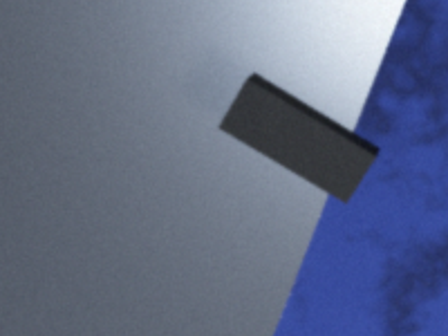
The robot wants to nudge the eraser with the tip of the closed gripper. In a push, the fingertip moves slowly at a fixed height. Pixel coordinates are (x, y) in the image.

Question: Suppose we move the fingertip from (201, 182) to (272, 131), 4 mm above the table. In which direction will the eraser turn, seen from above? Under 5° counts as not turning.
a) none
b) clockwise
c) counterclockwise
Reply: b
